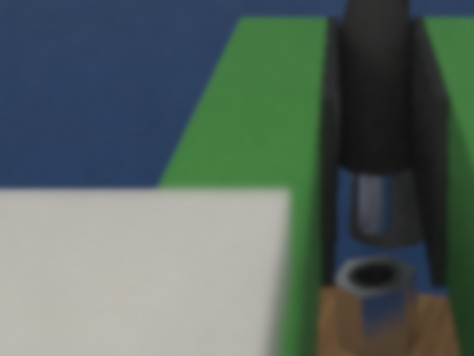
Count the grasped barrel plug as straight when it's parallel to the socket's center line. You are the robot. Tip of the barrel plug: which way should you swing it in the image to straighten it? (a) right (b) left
a
